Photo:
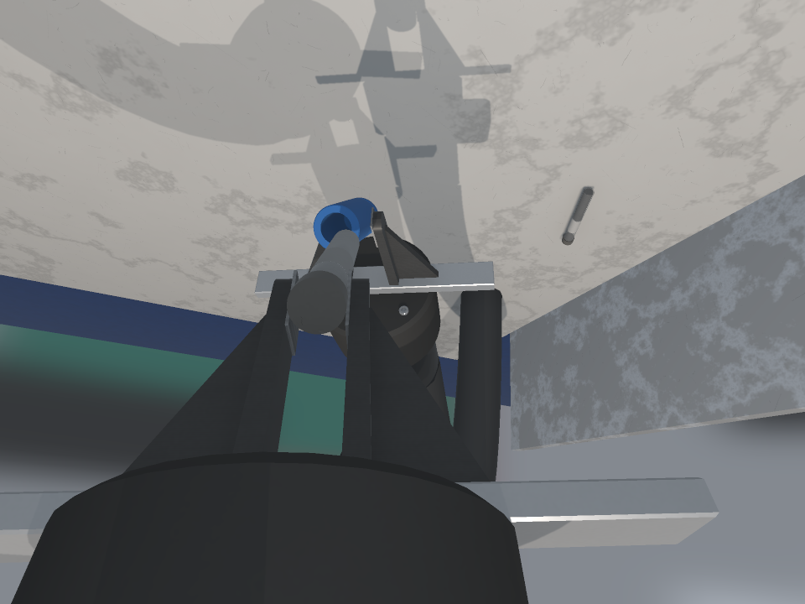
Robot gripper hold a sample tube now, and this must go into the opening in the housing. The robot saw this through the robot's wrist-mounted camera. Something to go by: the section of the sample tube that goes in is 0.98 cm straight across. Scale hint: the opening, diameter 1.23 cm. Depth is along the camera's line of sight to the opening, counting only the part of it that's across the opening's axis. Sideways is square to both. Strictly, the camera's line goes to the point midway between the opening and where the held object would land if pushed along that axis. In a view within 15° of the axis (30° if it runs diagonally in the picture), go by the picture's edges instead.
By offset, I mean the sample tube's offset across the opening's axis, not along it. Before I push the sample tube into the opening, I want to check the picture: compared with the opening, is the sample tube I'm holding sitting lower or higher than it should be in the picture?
lower

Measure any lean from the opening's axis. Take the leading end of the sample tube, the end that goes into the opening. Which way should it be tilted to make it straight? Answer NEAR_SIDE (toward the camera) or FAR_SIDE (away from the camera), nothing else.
NEAR_SIDE

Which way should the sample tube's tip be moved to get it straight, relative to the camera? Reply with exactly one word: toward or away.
toward

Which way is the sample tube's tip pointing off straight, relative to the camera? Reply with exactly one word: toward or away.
away

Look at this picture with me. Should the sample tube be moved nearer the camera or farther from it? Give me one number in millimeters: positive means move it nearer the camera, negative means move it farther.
-3.0 mm

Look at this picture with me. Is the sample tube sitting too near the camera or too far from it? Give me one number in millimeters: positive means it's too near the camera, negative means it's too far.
+3.0 mm

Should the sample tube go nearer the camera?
No
